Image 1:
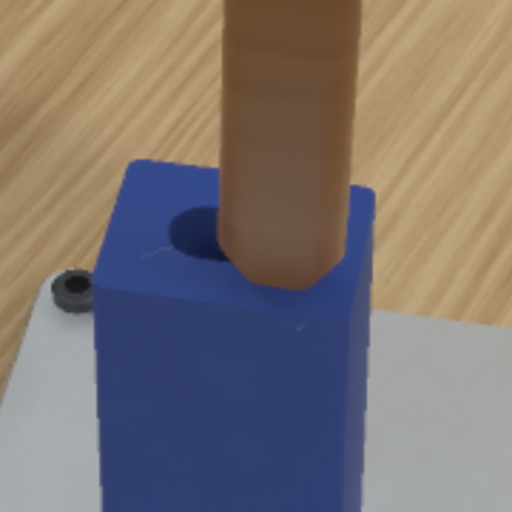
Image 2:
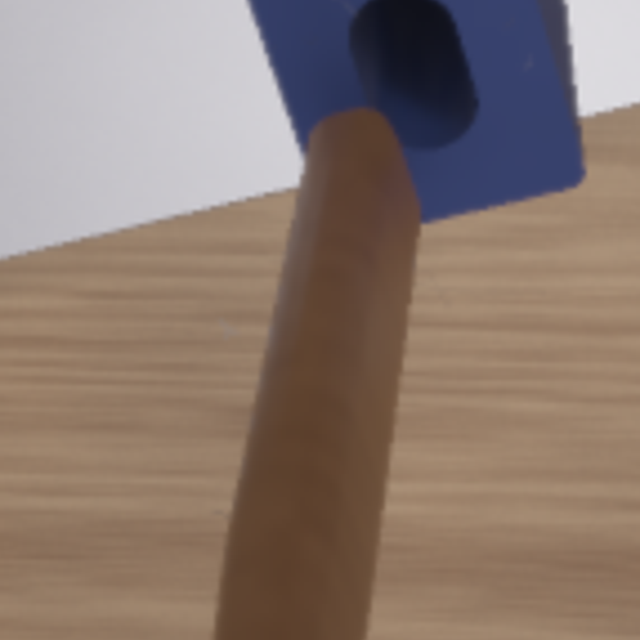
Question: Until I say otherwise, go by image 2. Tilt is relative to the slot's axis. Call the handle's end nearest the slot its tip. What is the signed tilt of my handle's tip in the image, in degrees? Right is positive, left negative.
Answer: 4°
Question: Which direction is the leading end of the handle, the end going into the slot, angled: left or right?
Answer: right
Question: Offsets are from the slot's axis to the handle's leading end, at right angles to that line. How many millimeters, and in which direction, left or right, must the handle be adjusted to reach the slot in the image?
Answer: 3 mm, right
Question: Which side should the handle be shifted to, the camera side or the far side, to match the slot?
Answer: The camera side, 6 mm.
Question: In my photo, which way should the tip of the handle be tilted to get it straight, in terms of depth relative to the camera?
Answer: Away from the camera
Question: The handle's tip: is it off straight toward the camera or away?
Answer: Toward, by 3°.
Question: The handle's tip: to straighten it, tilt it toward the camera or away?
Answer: Away, by 3°.
